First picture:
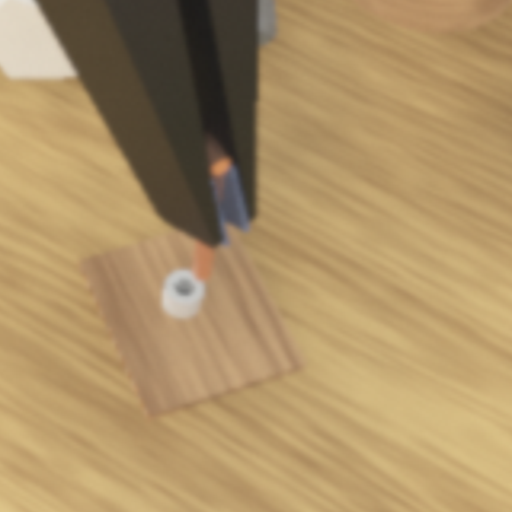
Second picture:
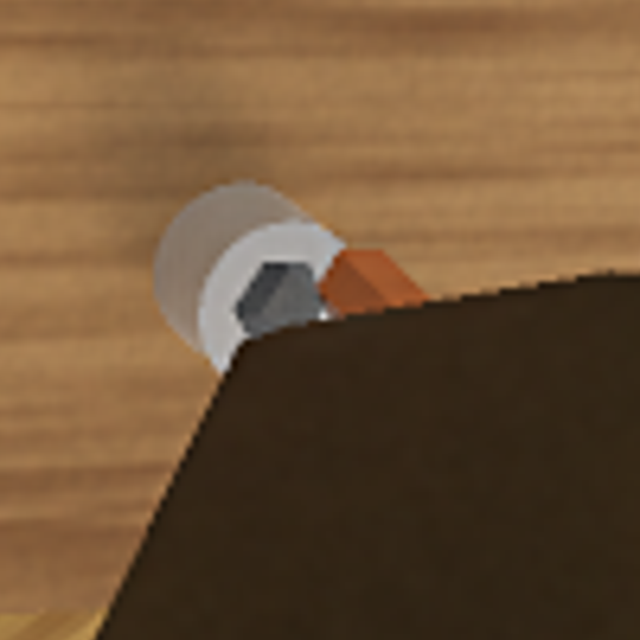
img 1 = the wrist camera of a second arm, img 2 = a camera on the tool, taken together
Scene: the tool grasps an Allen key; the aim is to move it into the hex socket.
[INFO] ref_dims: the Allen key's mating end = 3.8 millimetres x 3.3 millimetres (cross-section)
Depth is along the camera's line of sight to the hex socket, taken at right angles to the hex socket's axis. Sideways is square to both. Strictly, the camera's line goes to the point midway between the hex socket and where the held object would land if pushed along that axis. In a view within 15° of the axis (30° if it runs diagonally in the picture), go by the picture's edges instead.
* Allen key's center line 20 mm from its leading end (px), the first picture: (209, 209)
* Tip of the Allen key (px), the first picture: (201, 275)
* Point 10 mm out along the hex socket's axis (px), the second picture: (373, 385)
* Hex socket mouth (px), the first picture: (184, 286)
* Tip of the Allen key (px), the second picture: (355, 284)
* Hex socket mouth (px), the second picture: (280, 306)

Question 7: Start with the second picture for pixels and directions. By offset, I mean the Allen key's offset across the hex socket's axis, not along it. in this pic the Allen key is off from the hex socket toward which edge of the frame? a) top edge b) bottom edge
a

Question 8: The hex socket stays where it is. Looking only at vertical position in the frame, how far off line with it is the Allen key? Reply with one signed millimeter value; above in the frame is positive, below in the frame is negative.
+3 mm
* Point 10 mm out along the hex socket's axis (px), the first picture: (189, 259)
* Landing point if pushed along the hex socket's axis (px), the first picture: (198, 288)
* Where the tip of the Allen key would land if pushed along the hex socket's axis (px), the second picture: (312, 249)

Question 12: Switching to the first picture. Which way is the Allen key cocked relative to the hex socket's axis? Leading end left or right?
Right
